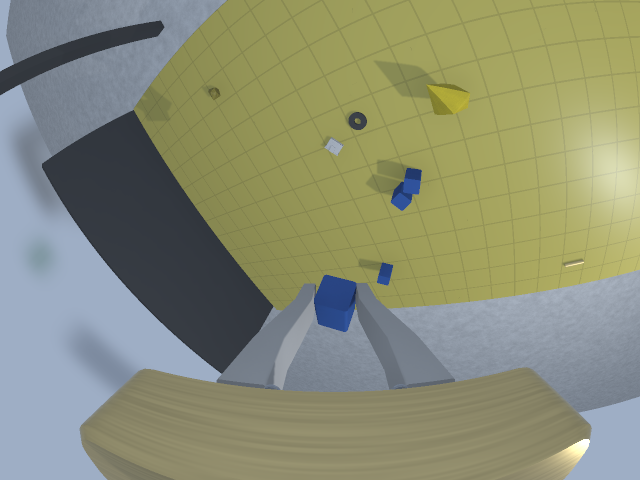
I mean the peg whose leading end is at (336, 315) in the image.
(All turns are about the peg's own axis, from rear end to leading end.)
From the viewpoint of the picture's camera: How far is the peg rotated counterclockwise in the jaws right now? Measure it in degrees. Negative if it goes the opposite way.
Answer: -18
